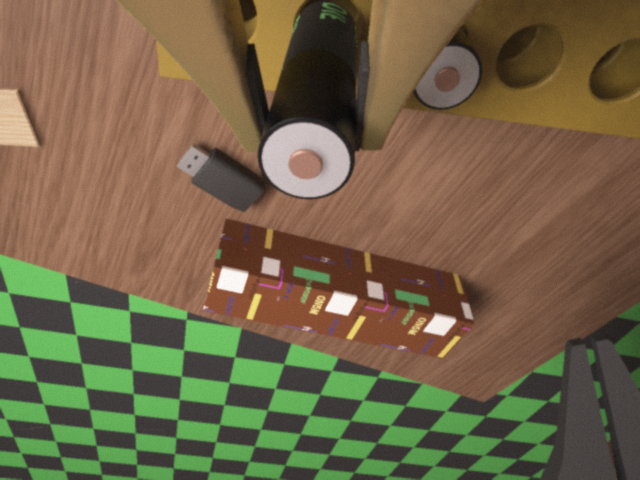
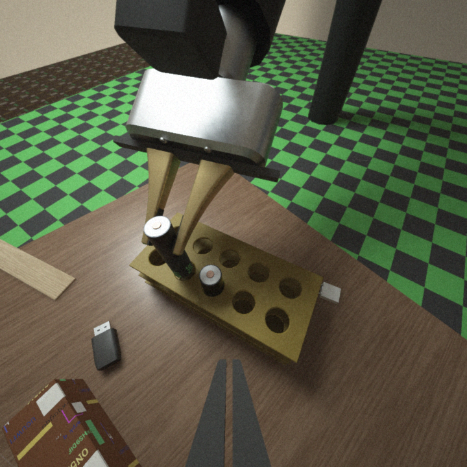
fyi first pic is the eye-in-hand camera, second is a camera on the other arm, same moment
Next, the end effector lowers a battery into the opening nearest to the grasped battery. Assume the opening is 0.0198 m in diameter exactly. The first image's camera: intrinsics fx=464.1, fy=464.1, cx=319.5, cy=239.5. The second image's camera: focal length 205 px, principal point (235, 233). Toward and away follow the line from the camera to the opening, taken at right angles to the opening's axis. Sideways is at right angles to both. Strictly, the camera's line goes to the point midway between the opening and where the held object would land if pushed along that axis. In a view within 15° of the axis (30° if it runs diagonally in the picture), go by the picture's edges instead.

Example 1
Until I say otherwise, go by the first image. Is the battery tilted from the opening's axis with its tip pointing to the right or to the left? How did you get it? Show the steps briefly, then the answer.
Tip at (325, 34)
50 mm back along its center line: (312, 122)
If it were straight, that would be at (326, 119)
The difference has a component of 14.3 px to the left
At about 4.76 px/mm, that's 14.3 / 4.76 = 3.0 mm
Its tail end leans asin(3.0 / 50) = 3° that way, so its tip points to the right
Answer: Right
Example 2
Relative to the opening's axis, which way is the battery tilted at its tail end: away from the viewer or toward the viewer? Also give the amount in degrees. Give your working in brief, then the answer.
Tip at (325, 34)
50 mm back along its center line: (312, 122)
If it were straight, that would be at (326, 119)
The difference has a component of 2.5 px away from the viewer
At about 4.32 px/mm, that's 2.5 / 4.32 = 0.6 mm
Its tail end leans asin(0.6 / 50) = 1° that way, so its tip points toward the viewer
Answer: Away, 1°
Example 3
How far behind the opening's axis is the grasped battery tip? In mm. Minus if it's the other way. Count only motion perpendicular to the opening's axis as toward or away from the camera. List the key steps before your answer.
The first image: tip at (325, 34), opening at (329, 30)
The second image: tip at (183, 268), opening at (184, 270)
Let g be the gap along the axis, d the offset away from the first image's camera, and s the offset to the right in the first image
s ≈ -1.1 mm
In the first image it looks 1.0 mm out along the axis: 0.32 g + 0.95 d + 0.01 s = 1.0
In the second image it looks 1.9 mm out along the axis: 0.47 g - 0.58 d - 0.67 s = 1.9
Solving: g = 2.7 mm, d = 0.2 mm
Answer: 0.2
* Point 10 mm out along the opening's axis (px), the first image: (329, 43)
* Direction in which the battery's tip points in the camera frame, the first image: [0.06, -0.69, 0.72]
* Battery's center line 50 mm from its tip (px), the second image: (164, 238)
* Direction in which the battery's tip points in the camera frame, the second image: [0.06, 0.58, 0.81]
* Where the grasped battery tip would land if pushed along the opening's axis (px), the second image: (183, 270)
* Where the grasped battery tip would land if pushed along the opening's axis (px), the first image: (325, 31)
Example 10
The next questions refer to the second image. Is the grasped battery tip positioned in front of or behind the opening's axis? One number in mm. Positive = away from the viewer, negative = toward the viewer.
0.7
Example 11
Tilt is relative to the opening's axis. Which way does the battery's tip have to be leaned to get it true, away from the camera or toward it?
Away
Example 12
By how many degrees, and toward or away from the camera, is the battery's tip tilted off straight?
2 degrees, toward the camera.
